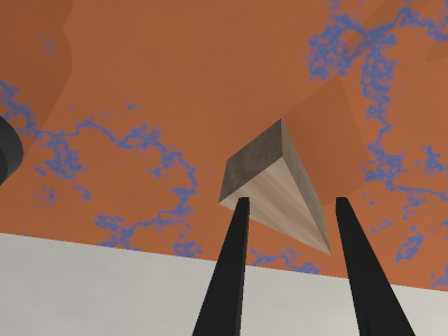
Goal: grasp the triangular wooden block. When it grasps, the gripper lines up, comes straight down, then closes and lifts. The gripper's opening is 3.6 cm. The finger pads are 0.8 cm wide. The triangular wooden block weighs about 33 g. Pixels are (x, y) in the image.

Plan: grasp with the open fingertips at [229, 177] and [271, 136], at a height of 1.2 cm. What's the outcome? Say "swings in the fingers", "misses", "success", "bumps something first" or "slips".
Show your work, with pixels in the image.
Way in: a finger hits the triangular wooden block at [280, 165].
Answer: bumps something first
